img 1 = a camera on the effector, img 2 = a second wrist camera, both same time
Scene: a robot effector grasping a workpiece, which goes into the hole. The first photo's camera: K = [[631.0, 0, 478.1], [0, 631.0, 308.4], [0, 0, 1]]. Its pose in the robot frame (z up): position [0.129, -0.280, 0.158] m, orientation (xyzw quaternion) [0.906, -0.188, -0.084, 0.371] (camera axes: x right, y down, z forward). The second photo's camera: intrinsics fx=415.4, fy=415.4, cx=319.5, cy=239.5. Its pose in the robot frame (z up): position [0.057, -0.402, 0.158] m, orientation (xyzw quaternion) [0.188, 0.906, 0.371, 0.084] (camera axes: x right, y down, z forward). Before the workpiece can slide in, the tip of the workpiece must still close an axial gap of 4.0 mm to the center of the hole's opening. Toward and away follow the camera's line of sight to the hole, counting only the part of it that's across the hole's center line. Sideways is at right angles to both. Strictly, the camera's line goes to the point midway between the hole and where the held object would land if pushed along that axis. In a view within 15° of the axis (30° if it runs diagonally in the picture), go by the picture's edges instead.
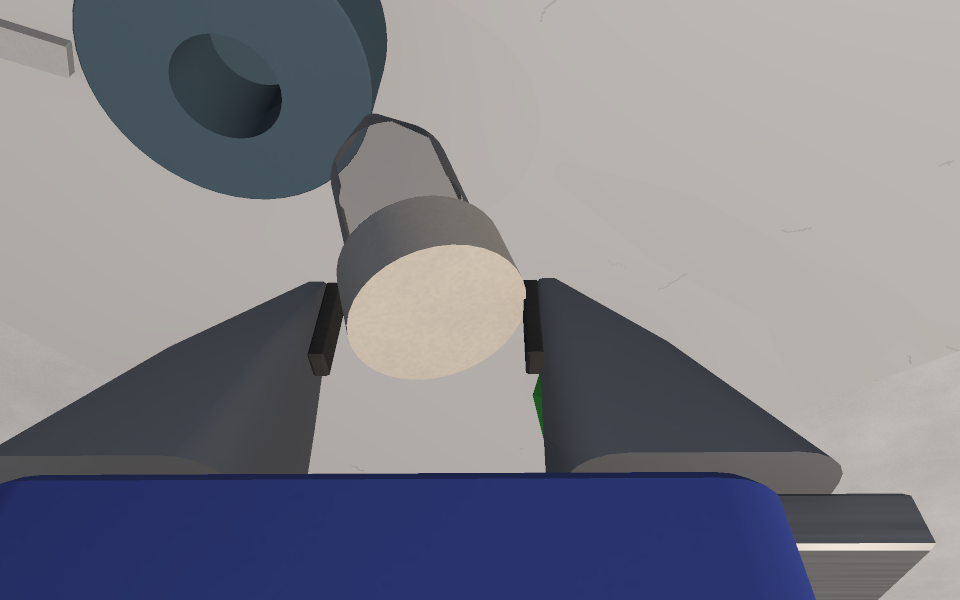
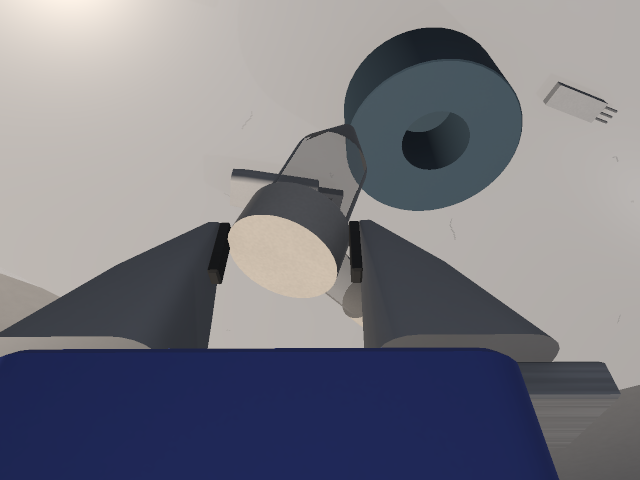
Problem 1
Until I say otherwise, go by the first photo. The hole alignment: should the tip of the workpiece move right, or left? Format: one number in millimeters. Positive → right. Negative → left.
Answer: -30.2
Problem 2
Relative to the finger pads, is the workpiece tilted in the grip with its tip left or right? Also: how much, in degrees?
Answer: 17° left
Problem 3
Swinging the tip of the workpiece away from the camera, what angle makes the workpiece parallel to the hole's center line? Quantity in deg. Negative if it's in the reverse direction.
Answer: -9
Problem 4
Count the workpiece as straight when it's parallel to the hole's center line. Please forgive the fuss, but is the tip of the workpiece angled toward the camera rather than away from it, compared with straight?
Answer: No
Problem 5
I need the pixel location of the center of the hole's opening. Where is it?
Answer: [226, 89]
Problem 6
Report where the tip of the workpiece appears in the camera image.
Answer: [373, 125]
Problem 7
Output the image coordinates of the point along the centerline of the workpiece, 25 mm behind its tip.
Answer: [394, 188]
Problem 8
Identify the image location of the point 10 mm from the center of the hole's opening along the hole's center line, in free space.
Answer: [211, 111]
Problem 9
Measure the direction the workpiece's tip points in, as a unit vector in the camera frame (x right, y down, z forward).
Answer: [-0.28, -0.67, 0.69]
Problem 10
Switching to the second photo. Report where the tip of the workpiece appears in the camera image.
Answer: [347, 131]
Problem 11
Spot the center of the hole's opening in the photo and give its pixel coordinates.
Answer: [435, 142]
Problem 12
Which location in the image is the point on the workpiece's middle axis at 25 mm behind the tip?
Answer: [325, 173]
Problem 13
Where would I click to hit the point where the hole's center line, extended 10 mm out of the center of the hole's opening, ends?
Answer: [440, 158]
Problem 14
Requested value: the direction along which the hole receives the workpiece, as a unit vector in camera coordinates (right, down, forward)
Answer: [0.01, -0.70, 0.71]
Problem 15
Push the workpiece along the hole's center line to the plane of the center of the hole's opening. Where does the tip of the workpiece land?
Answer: [346, 125]
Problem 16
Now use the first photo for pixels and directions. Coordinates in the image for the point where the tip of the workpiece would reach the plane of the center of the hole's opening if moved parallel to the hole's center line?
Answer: [375, 116]
